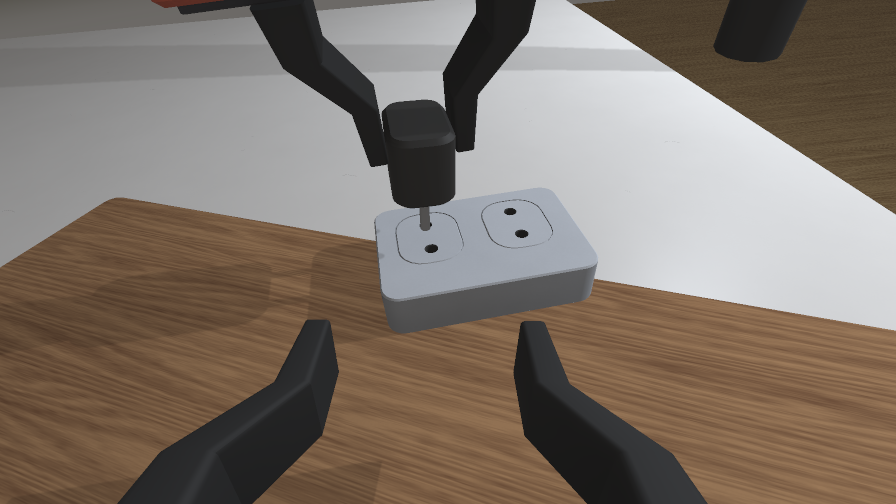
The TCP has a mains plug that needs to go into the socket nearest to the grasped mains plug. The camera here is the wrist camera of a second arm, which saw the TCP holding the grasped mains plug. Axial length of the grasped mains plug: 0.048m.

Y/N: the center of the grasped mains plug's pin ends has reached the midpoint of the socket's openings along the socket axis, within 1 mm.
No

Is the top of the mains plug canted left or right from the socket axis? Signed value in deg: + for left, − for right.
-3

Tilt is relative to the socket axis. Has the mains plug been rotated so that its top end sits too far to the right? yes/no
yes

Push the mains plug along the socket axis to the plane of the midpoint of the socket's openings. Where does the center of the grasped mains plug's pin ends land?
(425, 238)

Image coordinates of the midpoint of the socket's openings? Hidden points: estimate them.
(428, 236)

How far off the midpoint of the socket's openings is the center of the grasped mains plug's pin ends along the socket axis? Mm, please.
13 mm

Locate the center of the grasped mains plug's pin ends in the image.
(422, 216)

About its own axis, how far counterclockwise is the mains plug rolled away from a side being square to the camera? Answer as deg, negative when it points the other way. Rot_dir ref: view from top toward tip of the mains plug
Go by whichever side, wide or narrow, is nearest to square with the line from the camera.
6

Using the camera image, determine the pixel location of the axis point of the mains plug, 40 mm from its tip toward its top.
(417, 137)

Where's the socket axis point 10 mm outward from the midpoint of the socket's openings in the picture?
(426, 219)
